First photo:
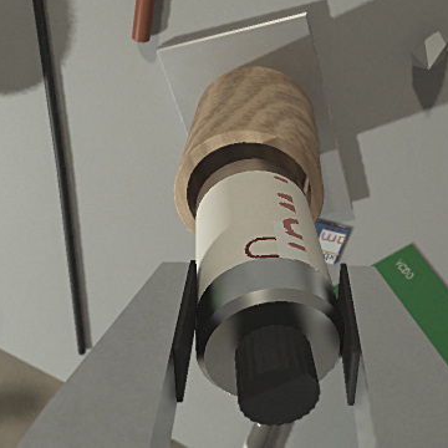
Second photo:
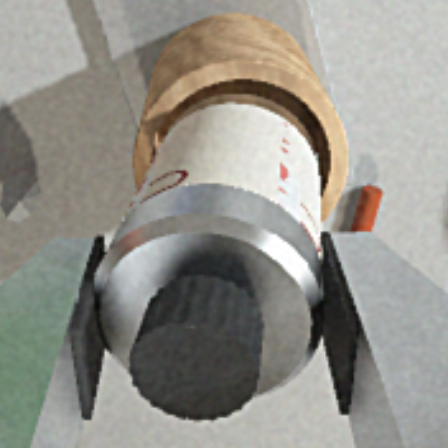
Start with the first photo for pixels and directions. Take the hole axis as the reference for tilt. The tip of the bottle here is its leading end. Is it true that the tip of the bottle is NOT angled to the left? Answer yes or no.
no
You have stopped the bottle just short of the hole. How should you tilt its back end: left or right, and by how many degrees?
Left, 7°
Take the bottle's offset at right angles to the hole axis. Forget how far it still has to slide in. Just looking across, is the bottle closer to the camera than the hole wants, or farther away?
farther away
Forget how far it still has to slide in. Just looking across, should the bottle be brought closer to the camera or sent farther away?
closer
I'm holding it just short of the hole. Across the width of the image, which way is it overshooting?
To the right.
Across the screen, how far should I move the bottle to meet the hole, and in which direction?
0.8 mm to the left
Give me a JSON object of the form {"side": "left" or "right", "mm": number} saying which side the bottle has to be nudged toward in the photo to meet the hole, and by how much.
{"side": "left", "mm": 0.8}
